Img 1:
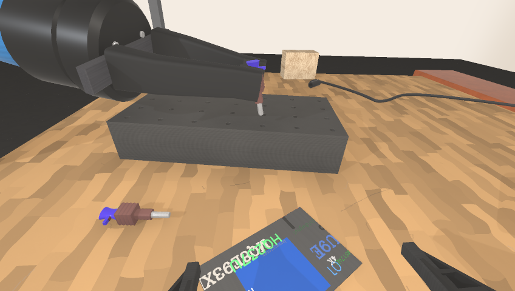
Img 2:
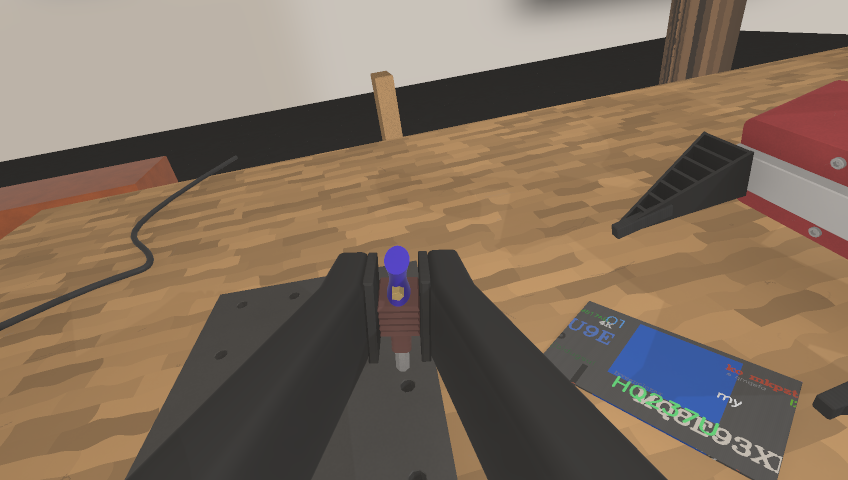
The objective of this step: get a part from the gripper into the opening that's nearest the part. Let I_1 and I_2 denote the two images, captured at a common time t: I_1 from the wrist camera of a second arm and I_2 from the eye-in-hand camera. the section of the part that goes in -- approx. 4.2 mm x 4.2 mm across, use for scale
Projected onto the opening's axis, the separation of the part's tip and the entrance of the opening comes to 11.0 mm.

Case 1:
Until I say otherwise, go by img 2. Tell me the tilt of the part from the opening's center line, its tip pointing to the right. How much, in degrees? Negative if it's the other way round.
-5
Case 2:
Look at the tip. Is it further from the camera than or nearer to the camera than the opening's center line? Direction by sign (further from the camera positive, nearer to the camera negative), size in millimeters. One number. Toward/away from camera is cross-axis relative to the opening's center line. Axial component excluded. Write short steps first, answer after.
Img 2: tip at x=403, y=366, opening at x=407, y=385
Img 1: tip at x=261, y=114, opening at x=262, y=125
Let g be the gap along the axis, d the offset away from img 2's camera, and s the offset to the right in img 2
s ≈ -0.1 mm
In img 2 it looks 5.9 mm out along the axis: 0.65 g + 0.76 d = 5.9
In img 1 it looks 9.8 mm out along the axis: 0.89 g + 0.03 d - 0.45 s = 9.8
Solving: g = 11.0 mm, d = -1.7 mm
=> -1.7
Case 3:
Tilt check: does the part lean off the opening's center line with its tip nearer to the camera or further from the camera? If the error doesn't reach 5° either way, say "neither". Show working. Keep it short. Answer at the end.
Tip at x=403, y=366
30 mm back along its center line: x=399, y=303
If it were straight, that would be at x=386, y=292
The difference has a component of 12.1 px nearer to the camera
At about 2.23 px/mm, that's 12.1 / 2.23 = 5.4 mm
Its tail end leans asin(5.4 / 30) = 10° that way, so its tip points further from the camera
=> Further
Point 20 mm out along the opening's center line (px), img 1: x=263, y=104
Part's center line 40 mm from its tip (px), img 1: x=254, y=69
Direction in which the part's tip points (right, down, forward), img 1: [0.15, 0.78, 0.60]
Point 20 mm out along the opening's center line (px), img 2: x=398, y=342
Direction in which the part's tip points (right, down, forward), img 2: [0.01, 0.77, 0.64]
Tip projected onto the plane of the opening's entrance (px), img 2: x=408, y=389
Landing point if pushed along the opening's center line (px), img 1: x=260, y=125
